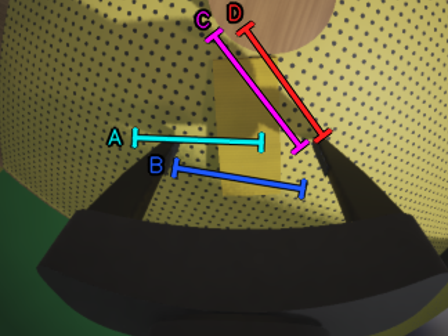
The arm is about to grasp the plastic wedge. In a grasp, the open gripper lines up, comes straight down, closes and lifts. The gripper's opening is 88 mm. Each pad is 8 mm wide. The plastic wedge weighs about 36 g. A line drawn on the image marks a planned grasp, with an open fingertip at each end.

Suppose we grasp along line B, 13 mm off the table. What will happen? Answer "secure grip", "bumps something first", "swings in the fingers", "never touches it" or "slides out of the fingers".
secure grip
